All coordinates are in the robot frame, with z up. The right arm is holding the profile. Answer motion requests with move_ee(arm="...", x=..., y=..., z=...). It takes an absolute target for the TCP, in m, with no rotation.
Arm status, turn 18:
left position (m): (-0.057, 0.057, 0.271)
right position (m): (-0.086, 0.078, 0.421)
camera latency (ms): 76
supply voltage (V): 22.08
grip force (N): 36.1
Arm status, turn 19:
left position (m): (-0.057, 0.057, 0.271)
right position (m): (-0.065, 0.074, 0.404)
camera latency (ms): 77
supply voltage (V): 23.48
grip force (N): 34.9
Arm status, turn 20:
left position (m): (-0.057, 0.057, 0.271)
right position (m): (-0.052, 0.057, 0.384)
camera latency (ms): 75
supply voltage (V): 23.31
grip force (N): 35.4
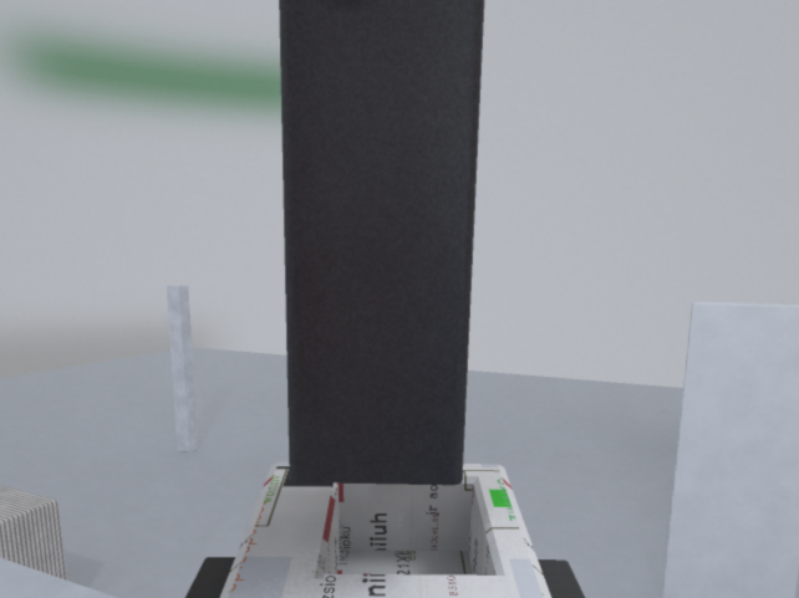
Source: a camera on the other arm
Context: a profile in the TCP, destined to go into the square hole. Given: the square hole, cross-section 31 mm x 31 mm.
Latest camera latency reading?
75 ms
